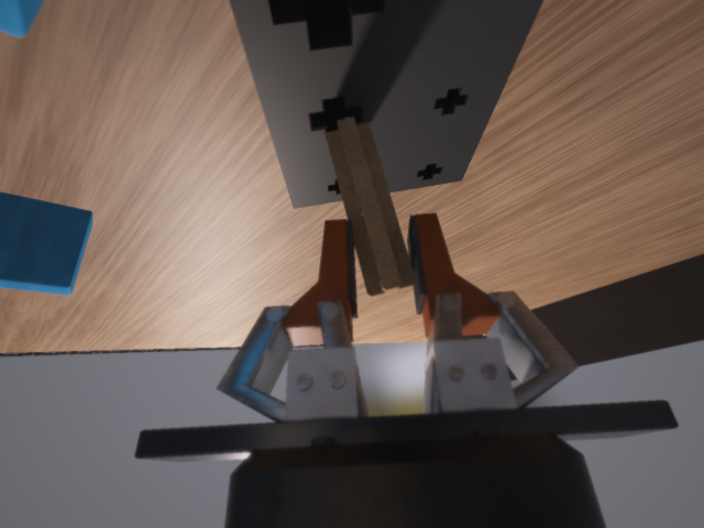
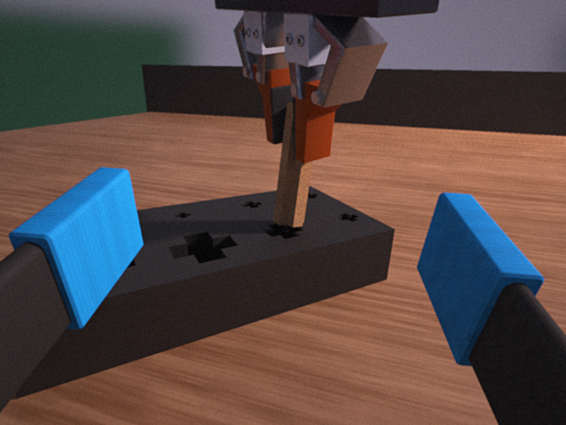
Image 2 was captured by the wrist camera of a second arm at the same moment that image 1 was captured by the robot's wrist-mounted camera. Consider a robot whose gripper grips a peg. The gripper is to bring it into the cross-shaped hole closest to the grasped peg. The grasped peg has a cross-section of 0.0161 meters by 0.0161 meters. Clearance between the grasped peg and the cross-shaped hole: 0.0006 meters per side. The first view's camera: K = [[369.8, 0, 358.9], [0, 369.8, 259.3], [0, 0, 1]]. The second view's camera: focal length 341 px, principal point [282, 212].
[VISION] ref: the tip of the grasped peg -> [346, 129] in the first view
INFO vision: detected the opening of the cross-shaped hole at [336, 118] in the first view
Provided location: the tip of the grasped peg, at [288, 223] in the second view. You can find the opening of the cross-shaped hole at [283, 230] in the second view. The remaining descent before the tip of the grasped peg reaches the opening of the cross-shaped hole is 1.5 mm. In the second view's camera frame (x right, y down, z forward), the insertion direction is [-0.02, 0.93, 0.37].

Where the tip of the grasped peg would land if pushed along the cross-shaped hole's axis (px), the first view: [346, 126]
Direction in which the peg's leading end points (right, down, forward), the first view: [-0.25, -0.94, 0.23]
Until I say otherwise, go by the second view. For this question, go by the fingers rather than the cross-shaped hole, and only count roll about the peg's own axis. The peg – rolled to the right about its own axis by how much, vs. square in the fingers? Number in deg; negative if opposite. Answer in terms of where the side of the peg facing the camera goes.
+2.1
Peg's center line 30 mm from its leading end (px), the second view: [295, 167]
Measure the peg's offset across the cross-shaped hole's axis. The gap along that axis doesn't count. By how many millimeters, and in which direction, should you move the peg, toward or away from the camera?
5.3 mm toward the camera
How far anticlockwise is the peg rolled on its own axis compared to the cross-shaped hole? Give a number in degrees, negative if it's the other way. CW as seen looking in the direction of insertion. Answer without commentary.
+6.3
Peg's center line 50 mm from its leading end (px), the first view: [383, 259]
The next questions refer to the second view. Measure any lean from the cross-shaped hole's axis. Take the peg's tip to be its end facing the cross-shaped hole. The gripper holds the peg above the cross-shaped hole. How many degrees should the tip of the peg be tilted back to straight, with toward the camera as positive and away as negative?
-7.0°
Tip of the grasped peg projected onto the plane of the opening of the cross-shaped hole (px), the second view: [288, 226]
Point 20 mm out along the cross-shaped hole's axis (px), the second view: [284, 193]
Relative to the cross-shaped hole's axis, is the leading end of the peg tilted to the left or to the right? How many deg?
Left, 5.5°
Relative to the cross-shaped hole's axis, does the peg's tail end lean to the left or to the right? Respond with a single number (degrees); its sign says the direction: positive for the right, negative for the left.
+5.5
